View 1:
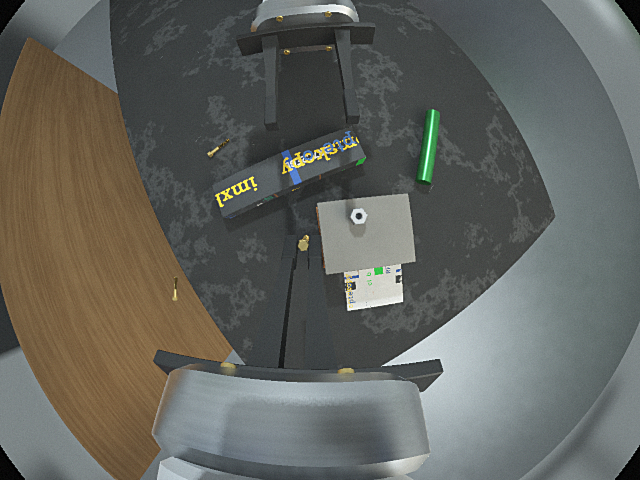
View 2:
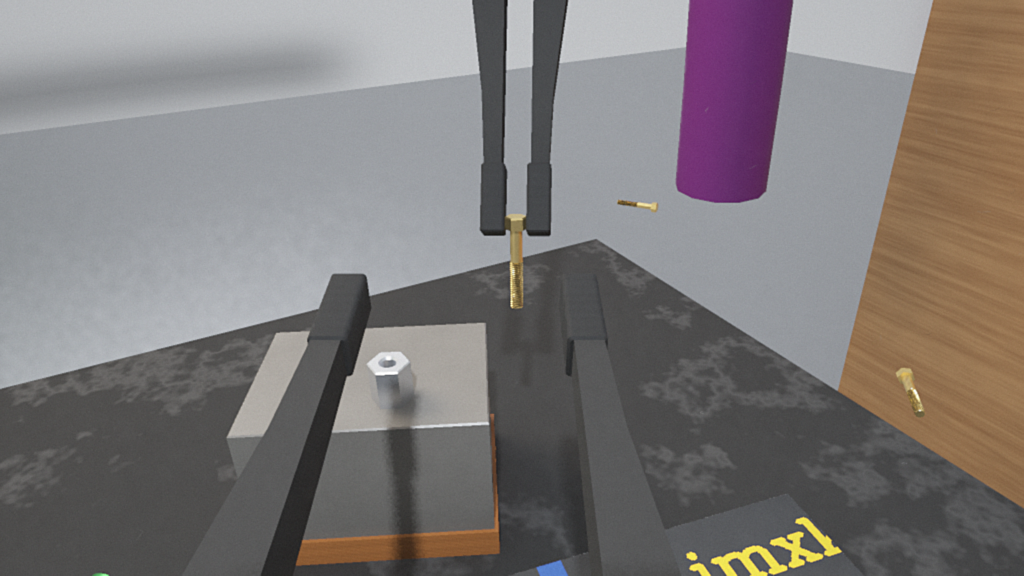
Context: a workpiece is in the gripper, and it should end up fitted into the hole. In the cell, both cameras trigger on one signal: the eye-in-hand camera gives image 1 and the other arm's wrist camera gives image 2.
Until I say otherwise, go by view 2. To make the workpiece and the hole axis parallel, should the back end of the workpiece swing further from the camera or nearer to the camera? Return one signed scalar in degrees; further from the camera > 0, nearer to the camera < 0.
-7

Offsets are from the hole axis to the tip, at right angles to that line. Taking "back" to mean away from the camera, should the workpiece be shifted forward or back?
forward

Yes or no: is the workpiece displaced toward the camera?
No
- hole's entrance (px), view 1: (359, 216)
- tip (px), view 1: (306, 237)
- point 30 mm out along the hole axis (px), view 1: (366, 213)
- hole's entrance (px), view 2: (388, 362)
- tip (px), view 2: (517, 306)
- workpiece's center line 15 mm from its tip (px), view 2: (516, 262)
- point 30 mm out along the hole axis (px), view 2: (376, 276)
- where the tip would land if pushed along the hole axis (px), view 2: (517, 336)
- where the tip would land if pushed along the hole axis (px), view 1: (307, 237)

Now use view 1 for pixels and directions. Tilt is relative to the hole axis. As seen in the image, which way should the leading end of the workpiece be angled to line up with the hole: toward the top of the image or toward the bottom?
bottom

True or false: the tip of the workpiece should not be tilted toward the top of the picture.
True
